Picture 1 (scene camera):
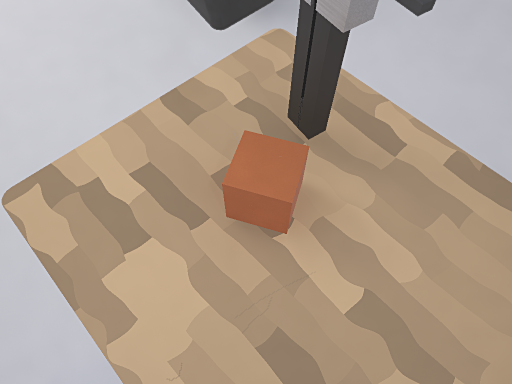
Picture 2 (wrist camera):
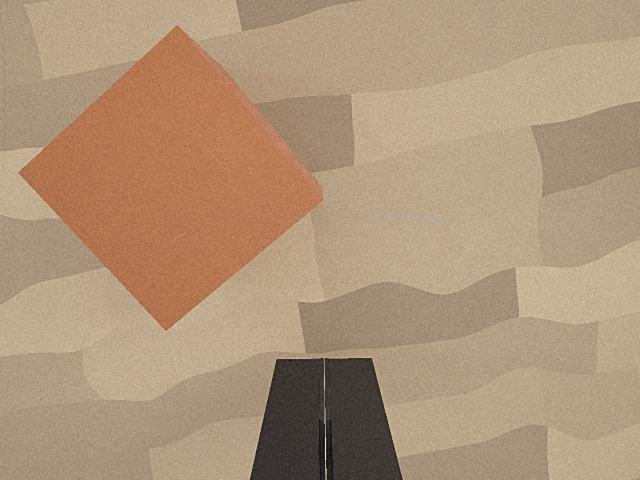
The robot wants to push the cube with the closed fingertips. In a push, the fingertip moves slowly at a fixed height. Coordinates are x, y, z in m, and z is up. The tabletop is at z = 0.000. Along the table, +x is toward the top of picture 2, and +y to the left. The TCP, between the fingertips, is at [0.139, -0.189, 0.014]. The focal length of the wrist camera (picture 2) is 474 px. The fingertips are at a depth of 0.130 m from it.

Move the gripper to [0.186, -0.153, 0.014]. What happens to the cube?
It slides, and turns clockwise by about 40° (seen from above).
